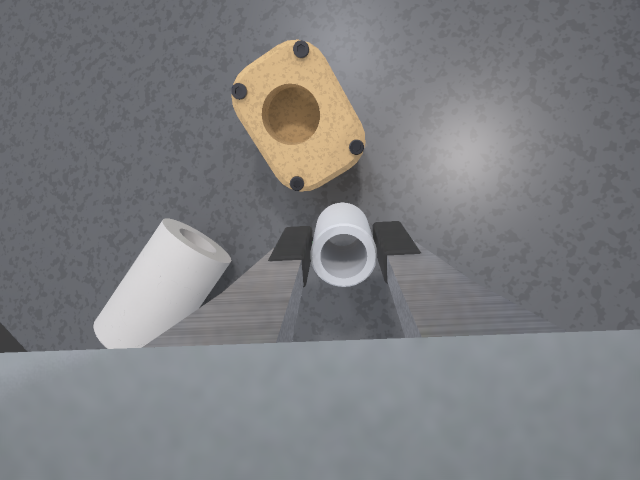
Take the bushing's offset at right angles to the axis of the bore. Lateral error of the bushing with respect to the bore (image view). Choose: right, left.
Right
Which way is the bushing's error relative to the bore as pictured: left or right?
Right
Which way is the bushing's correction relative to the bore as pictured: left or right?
Left
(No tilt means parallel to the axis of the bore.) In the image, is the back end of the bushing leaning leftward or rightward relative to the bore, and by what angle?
Leftward, 2°
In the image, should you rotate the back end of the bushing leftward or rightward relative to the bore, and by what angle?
Rightward, 2°
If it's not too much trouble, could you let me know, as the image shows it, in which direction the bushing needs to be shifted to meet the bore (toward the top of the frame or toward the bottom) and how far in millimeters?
Toward the top of the frame, 38.6 mm
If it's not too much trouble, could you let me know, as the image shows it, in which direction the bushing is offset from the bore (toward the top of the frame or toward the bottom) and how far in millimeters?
Toward the bottom of the frame, 38.6 mm
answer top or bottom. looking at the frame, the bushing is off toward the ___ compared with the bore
bottom
